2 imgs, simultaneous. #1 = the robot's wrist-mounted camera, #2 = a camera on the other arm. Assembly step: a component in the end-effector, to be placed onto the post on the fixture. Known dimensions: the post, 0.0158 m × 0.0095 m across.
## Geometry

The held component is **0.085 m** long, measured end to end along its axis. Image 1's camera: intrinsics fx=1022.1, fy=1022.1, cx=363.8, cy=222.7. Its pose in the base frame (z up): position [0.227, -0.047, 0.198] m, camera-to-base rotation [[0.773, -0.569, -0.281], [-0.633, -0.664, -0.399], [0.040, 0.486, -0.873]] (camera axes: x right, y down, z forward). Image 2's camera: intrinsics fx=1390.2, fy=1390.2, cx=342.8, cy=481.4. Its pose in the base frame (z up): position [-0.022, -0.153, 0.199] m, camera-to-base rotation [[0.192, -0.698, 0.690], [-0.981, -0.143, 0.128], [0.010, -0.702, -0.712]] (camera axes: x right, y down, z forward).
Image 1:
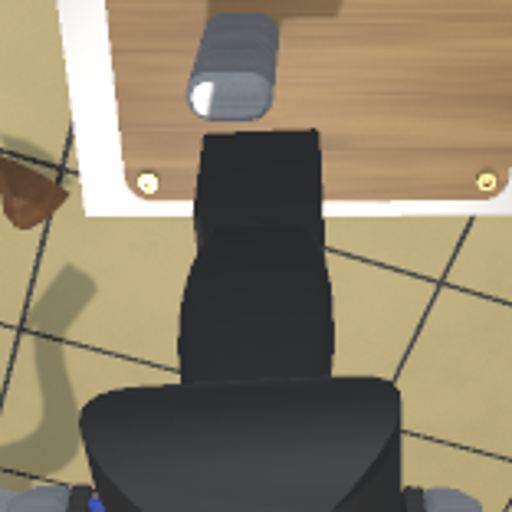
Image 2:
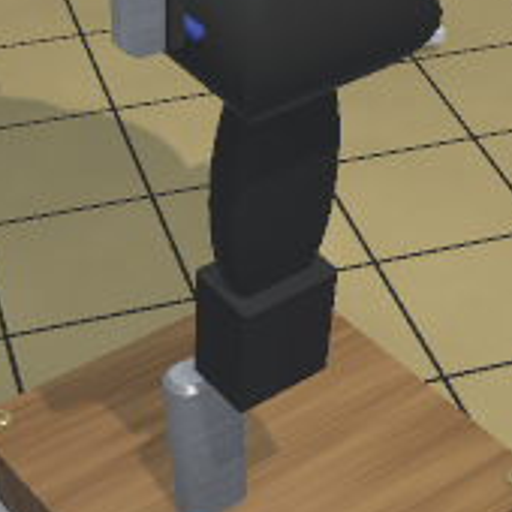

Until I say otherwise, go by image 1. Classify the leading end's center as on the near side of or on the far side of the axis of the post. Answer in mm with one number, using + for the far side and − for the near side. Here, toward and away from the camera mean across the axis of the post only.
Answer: 9.8

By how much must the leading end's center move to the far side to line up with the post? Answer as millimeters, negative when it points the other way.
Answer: -9.8

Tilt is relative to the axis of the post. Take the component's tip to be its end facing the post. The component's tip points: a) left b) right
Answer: a

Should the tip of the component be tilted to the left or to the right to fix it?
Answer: The tip should be tilted to the right.

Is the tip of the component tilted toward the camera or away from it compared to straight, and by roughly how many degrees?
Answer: Toward the camera, 6°

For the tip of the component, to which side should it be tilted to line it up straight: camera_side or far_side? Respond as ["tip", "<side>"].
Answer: ["tip", "far_side"]

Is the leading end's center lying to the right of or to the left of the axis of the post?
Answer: Right

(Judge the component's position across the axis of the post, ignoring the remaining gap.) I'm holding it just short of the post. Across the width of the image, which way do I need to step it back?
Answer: To the left.

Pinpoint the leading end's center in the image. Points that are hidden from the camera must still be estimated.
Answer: (264, 164)

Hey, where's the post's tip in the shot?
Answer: (229, 99)

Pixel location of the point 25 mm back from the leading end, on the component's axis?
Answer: (260, 247)

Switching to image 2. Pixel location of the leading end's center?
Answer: (260, 368)

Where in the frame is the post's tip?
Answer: (201, 366)

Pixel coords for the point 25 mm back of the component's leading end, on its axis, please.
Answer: (268, 265)

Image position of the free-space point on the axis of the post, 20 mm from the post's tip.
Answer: (194, 281)

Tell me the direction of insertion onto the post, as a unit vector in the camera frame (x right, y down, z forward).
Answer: [-0.01, 0.70, 0.71]

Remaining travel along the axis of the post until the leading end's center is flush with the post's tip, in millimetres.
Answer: 3.9 mm

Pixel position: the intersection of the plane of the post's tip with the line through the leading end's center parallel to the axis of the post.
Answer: (261, 384)

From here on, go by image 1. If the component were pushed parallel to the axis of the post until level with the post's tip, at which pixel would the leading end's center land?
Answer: (265, 155)

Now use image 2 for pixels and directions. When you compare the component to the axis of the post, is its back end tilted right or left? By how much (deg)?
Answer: Right, 4 degrees

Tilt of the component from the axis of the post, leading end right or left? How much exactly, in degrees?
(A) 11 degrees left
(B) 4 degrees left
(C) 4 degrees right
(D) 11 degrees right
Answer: B

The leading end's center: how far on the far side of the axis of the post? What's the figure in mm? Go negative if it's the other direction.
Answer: -5.9
